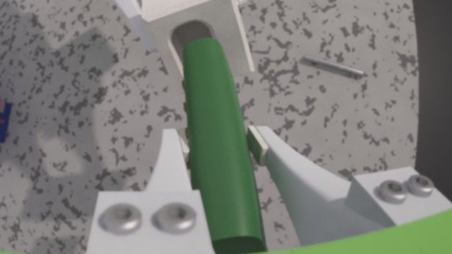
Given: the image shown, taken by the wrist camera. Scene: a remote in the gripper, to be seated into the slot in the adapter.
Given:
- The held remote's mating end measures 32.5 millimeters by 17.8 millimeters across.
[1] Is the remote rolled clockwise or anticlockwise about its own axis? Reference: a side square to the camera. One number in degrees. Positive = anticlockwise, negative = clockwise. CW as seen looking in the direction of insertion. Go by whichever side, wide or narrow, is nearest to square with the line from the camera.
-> 9.4

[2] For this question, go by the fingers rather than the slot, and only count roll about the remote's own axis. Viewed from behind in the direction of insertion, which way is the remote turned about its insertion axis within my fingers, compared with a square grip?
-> Anticlockwise

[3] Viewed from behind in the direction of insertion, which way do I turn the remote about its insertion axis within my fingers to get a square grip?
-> Clockwise

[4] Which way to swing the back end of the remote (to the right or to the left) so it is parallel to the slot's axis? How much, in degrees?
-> 2.7 degrees right

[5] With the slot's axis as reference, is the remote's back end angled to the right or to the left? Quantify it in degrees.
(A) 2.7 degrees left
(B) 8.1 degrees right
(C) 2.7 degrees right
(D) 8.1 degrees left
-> A

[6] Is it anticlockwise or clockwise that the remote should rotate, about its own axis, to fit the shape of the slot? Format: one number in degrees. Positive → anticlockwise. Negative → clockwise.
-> -1.6

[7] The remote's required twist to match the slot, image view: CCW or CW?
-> CW

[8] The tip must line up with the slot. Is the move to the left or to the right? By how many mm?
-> 3.5 mm left

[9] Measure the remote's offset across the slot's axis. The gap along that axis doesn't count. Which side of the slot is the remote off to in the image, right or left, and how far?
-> Right, 3.5 mm

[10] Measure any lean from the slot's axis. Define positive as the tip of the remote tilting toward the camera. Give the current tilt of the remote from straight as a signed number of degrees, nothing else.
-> 3.3

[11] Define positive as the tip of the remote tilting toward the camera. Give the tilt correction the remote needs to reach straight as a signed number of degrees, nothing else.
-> -3.3
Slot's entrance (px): [197, 53]
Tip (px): [208, 68]
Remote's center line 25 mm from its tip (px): [215, 109]
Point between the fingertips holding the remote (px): [215, 135]
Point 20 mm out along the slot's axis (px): [203, 79]
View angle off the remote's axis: 39.8 degrees
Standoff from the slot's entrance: 14.2 mm
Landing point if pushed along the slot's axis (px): [204, 50]
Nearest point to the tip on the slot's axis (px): [201, 71]
